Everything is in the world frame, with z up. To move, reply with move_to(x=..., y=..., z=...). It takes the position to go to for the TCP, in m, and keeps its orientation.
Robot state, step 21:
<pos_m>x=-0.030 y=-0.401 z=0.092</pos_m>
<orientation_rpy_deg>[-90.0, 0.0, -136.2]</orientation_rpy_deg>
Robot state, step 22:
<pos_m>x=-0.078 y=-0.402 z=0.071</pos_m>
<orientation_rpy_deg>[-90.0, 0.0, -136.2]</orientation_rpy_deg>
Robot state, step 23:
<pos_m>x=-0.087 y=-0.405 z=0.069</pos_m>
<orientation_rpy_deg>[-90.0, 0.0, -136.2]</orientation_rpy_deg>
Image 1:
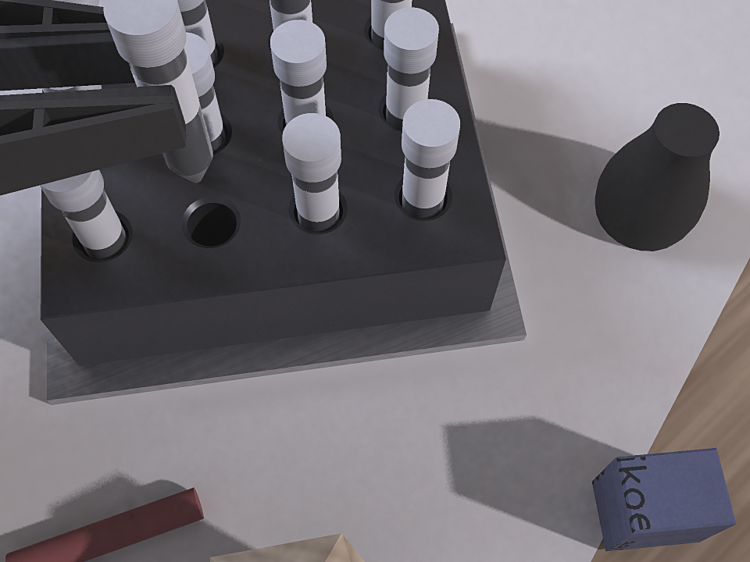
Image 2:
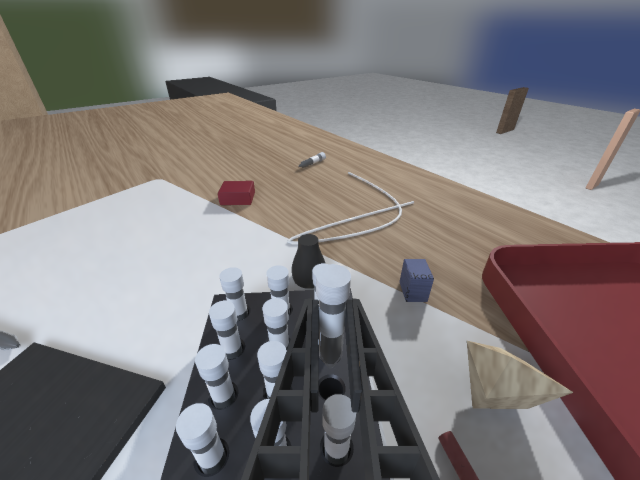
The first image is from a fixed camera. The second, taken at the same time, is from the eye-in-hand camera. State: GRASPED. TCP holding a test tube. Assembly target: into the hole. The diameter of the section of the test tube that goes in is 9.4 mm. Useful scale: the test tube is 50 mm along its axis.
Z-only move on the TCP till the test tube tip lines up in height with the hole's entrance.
move_to(x=-0.087, y=-0.405, z=0.052)
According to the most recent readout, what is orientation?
[-90.0, 0.0, -136.2]
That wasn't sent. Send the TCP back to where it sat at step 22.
move_to(x=-0.078, y=-0.402, z=0.071)
